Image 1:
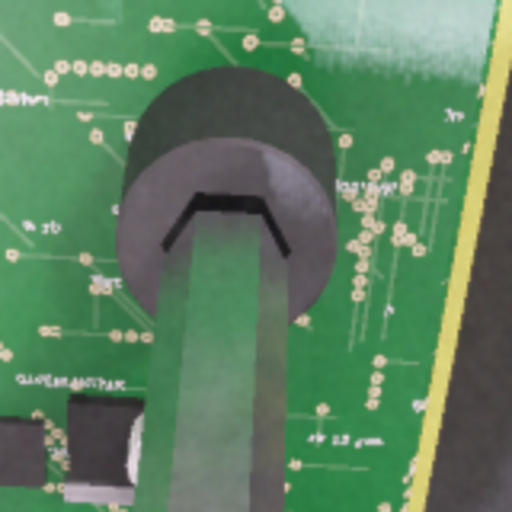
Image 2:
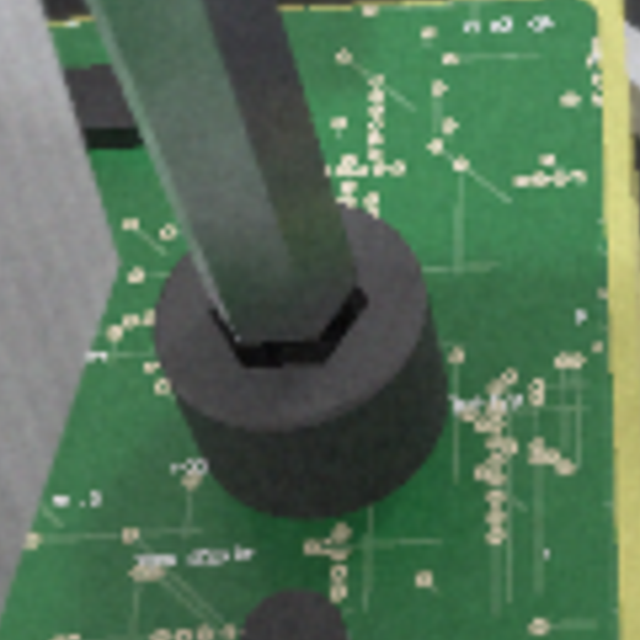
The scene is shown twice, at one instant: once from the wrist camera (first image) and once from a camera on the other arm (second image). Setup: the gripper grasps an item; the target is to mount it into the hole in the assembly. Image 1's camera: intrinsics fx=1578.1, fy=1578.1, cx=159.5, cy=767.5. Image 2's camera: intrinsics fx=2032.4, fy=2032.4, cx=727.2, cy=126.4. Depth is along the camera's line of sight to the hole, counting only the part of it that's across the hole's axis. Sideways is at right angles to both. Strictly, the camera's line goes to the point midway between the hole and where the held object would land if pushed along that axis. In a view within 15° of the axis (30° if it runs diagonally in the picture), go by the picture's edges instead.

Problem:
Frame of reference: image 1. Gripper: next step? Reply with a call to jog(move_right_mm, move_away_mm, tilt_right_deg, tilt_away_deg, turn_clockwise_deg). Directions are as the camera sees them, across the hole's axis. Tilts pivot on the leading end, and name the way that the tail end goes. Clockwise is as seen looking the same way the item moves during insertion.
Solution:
jog(-0.1, 0.1, 0, -1, 0)
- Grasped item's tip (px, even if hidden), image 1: x=225, y=259
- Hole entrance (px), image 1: x=225, y=248
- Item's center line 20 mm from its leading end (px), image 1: x=215, y=413
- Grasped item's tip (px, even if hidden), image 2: x=284, y=288
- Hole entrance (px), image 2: x=288, y=306
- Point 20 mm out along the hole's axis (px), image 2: x=222, y=113
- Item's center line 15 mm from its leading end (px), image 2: x=234, y=148
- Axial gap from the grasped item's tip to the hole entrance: 1.9 mm
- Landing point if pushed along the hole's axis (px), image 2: x=289, y=304
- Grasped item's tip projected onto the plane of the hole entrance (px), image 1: x=226, y=246
